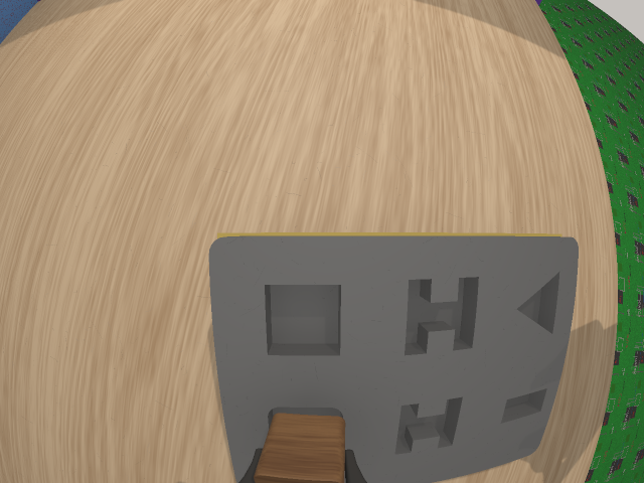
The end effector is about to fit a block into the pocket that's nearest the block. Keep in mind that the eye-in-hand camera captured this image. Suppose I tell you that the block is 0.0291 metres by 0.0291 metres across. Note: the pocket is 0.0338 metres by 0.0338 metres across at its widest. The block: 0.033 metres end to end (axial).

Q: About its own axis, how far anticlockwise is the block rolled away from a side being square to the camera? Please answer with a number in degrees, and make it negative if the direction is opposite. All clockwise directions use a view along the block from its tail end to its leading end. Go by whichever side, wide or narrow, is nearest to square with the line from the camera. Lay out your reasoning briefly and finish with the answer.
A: Across its leading end, its midline runs from (276, 435) to (343, 439)
Square to the camera, that would run from (276, 432) to (342, 442)
So it's rolled about 7° anticlockwise
So: 7
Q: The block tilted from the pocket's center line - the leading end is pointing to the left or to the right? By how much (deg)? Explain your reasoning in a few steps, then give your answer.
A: Leading end at (309, 438)
20 mm back along its center line: (303, 474)
If it were straight, that would be at (308, 470)
The difference has a component of 4.3 px to the left
At about 2.75 px/mm, that's 4.3 / 2.75 = 1.6 mm
Its tail end leans asin(1.6 / 20) = 5° that way, so its leading end points to the right
So: Right, 5°
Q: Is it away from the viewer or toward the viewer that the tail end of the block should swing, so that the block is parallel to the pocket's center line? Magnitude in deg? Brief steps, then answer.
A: Leading end at (309, 438)
20 mm back along its center line: (303, 474)
If it were straight, that would be at (308, 470)
The difference has a component of 4.5 px away from the viewer
At about 1.74 px/mm, that's 4.5 / 1.74 = 2.6 mm
Its tail end leans asin(2.6 / 20) = 7° that way, so its leading end points toward the viewer
So: Toward, 7°
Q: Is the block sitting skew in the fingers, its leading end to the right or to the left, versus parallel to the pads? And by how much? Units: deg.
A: Right, 5°
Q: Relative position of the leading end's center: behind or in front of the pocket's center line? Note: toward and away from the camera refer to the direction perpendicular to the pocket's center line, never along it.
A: In front
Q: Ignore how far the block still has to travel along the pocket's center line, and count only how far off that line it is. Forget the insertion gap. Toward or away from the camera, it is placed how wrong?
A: Too much toward the camera
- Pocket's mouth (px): (305, 436)
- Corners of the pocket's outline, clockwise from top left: (266, 406), (343, 407), (341, 460), (272, 459)
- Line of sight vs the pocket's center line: 39°
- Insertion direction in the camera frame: [-0.02, -0.03, 1.00]
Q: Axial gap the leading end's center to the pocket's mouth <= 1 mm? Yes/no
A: No
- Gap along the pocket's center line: 11.6 mm
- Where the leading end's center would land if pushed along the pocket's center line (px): (310, 423)
